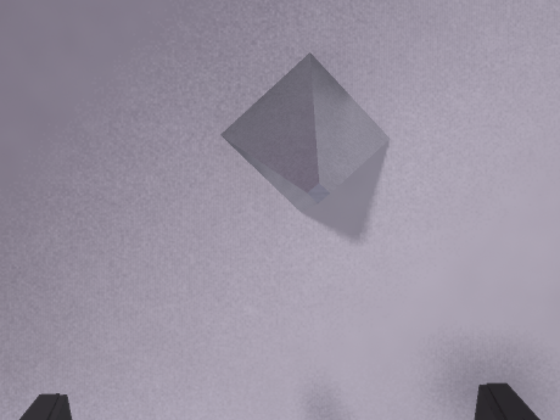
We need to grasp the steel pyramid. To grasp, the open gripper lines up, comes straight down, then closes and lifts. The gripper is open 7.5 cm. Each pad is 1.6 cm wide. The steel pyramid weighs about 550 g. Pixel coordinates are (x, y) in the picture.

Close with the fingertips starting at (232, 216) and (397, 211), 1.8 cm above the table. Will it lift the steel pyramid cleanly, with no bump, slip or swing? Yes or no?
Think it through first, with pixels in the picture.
Way in: clear.
The fingers overlap it by 0.9 cm from their tips.
They meet a corner or a slope.
That's too steep for friction to hold.
Answer: No
